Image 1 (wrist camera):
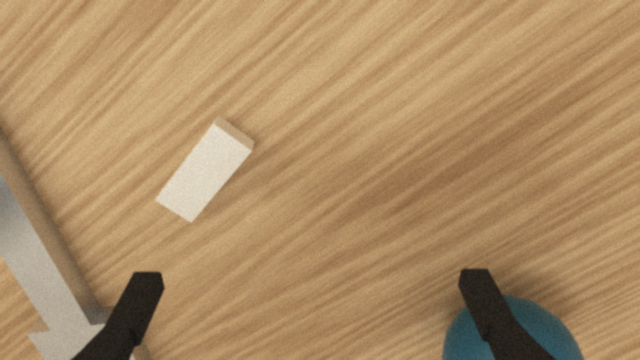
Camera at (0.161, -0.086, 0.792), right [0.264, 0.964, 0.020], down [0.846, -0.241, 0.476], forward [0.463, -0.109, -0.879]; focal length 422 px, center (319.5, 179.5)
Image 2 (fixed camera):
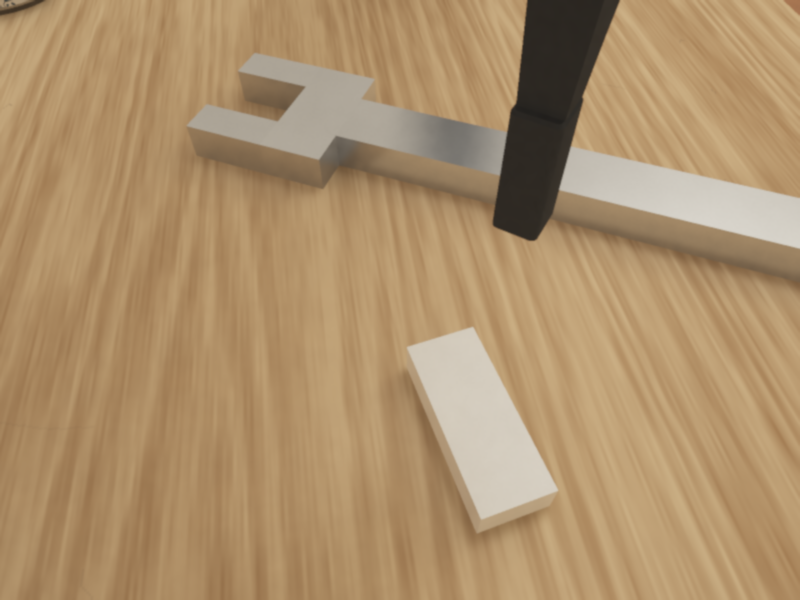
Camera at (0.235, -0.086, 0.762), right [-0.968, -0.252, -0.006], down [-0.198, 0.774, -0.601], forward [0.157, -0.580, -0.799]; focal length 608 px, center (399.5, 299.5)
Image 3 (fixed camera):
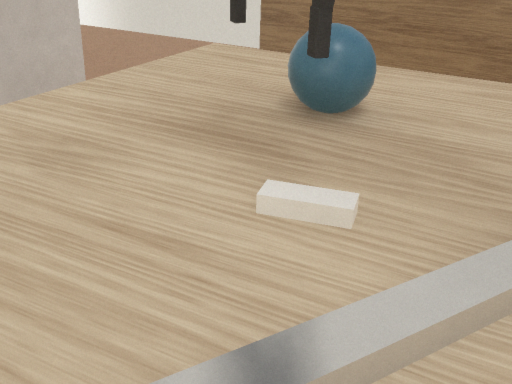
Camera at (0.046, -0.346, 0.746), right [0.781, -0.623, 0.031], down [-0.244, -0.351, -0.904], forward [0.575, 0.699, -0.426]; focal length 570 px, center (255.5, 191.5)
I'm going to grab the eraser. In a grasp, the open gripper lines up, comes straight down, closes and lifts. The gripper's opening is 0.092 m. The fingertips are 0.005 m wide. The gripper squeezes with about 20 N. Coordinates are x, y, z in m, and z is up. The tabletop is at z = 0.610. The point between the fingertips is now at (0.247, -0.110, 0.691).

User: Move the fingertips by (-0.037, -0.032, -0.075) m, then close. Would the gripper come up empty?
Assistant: Yes.

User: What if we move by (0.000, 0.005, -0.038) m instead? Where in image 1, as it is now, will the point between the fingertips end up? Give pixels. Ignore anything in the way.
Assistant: (324, 209)

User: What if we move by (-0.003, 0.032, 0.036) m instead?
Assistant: (443, 345)

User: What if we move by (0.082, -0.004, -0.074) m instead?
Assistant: (345, 298)

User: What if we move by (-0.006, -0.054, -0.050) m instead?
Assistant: (184, 215)
